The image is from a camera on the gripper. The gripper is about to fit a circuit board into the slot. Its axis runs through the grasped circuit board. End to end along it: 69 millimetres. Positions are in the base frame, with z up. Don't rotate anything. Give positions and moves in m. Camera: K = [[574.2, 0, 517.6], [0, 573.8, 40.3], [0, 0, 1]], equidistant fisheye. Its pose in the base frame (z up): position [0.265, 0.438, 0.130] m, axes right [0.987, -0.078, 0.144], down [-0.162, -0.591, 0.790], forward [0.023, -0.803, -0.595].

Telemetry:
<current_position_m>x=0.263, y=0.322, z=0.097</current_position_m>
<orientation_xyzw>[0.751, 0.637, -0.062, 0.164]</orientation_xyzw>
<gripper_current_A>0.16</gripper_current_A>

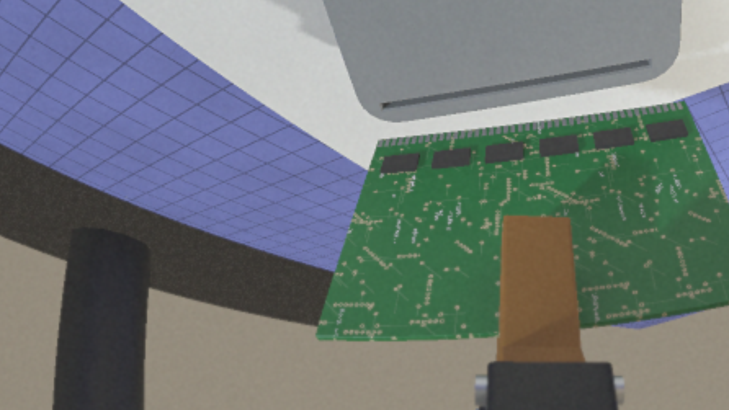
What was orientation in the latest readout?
[0.751, 0.637, -0.062, 0.164]
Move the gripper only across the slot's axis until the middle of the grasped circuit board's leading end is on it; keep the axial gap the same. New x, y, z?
x=0.261, y=0.316, z=0.099
